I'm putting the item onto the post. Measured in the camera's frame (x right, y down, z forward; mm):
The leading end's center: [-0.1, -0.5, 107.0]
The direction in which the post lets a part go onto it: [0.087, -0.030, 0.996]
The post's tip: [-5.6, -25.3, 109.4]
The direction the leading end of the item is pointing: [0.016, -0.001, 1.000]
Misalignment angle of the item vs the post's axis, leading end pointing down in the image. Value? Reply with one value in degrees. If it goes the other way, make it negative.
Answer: +2

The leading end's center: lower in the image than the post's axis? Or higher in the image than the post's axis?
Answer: Lower

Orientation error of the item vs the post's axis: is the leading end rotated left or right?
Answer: Left

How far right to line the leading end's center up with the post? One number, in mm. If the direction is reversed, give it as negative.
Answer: -5.7
